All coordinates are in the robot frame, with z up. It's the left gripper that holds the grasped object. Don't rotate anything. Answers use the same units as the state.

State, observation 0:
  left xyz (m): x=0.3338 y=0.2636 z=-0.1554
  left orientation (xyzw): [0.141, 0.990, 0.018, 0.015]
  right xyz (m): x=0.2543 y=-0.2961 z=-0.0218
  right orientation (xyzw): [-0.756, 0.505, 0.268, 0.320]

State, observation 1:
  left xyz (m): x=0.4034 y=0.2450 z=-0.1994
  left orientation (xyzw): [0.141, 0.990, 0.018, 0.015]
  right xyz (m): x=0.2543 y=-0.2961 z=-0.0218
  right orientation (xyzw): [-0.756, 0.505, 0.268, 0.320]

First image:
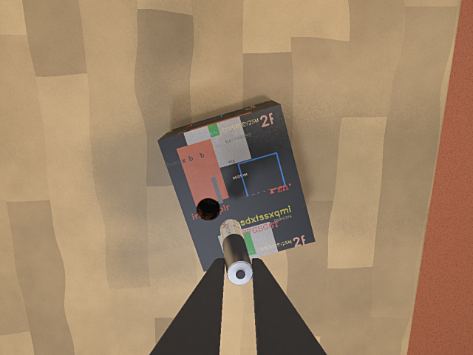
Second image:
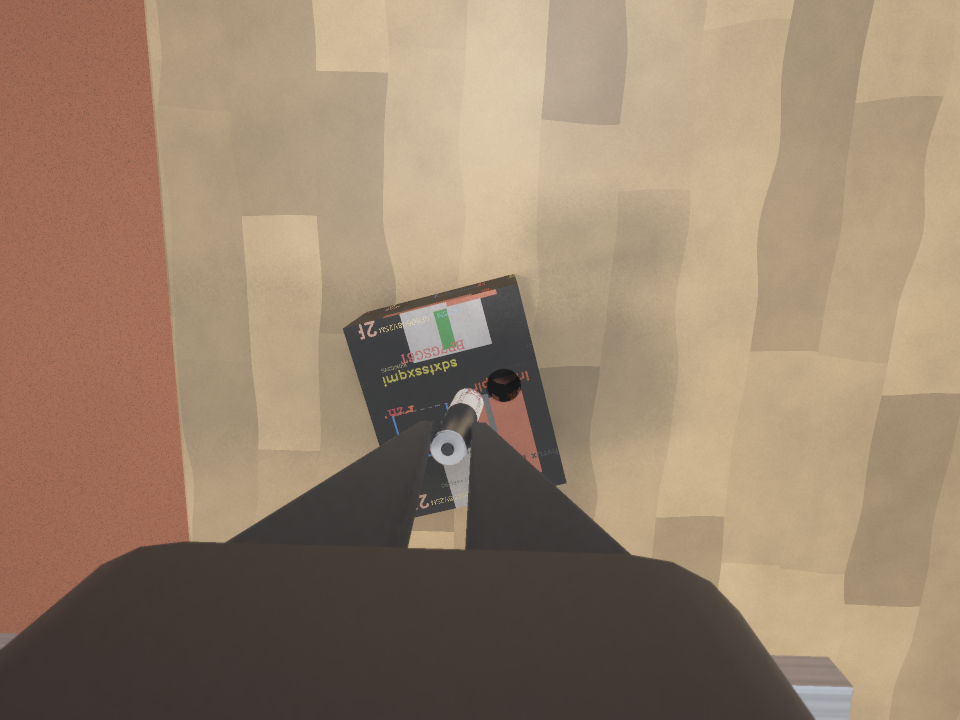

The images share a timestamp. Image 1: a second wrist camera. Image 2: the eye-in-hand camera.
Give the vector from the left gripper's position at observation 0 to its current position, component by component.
x=0.0696 y=-0.0186 z=-0.0440

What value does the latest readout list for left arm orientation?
[0.141, 0.990, 0.018, 0.015]
